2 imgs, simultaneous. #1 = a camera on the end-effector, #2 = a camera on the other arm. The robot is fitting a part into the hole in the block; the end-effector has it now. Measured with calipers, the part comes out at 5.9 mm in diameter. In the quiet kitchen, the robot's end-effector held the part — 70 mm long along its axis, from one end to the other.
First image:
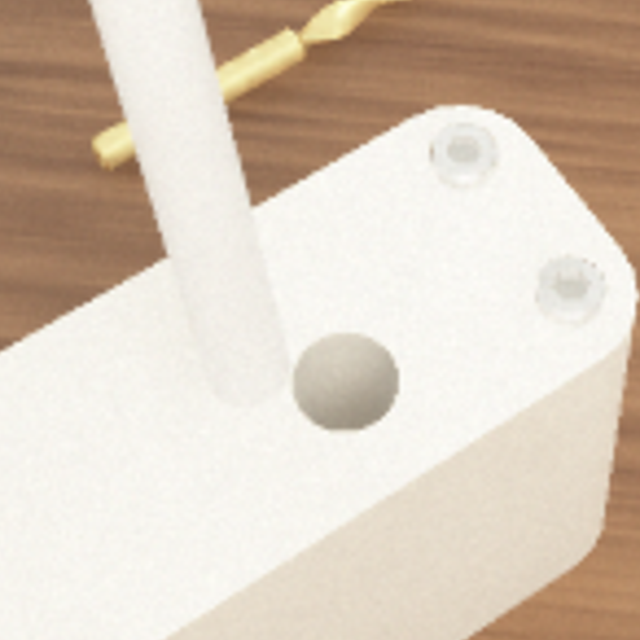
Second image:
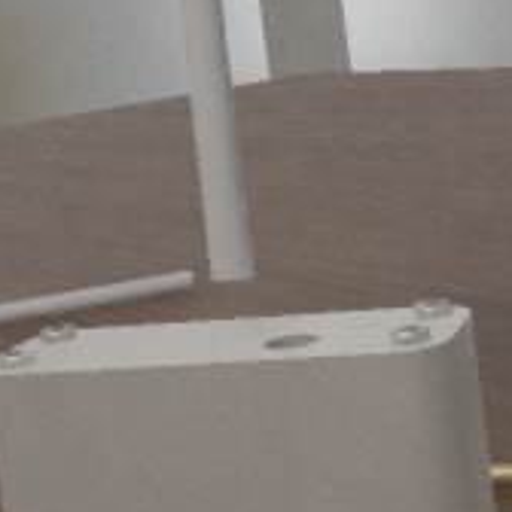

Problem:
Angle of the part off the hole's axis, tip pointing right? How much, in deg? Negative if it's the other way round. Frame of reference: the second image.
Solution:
-1
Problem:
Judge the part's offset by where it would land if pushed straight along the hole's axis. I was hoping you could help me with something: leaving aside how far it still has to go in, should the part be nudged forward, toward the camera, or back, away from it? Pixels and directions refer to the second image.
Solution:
forward
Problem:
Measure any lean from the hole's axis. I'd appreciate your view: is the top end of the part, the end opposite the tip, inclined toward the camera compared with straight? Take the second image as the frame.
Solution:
No
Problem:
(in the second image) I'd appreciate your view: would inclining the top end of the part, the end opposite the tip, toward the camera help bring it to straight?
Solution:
Yes
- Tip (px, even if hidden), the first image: [249, 373]
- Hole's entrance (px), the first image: [345, 381]
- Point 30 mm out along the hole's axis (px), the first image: [333, 166]
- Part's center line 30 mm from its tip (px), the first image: [172, 100]
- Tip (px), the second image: [233, 281]
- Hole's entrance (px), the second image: [291, 341]
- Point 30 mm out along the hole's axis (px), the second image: [261, 126]
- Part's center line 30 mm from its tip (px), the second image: [208, 66]
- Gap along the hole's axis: 9.0 mm
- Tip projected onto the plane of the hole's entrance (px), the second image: [242, 344]
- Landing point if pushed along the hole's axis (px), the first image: [256, 429]
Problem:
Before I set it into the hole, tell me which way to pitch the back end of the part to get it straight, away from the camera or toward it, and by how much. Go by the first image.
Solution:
Toward the camera by 6°
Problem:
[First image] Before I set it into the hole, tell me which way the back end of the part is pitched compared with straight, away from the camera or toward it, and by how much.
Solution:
Away from the camera by 6°
